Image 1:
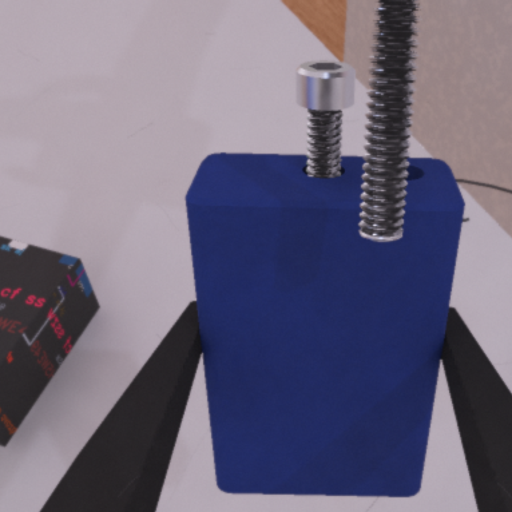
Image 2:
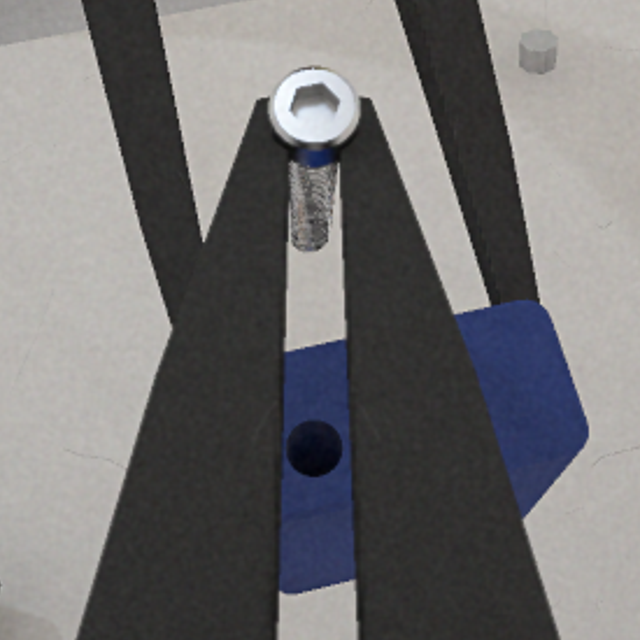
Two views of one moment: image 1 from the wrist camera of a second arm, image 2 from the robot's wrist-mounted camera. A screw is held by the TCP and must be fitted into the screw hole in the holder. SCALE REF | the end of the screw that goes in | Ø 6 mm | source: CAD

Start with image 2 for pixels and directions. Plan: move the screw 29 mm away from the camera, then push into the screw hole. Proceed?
Not yet. That move goes the wrong way. Tilt the screw's back end 7.4° away from the camera, pivoting on its tip. Move the screw 29 mm towards the camera. Then slide it straight in.
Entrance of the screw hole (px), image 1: (403, 172)
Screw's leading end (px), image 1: (380, 234)
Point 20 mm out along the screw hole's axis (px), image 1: (414, 47)
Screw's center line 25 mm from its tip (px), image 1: (395, 27)
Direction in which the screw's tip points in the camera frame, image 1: [-0.03, 0.89, 0.45]
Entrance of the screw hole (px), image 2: (314, 448)
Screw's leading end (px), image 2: (309, 233)
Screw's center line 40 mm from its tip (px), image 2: (314, 118)
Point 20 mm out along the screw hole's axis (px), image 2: (313, 403)
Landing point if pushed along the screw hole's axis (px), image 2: (309, 240)
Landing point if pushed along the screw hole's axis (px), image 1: (379, 250)

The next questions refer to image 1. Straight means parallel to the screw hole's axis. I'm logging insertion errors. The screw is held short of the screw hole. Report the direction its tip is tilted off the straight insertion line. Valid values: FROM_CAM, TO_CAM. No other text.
TO_CAM

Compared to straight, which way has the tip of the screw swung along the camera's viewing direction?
Toward the camera
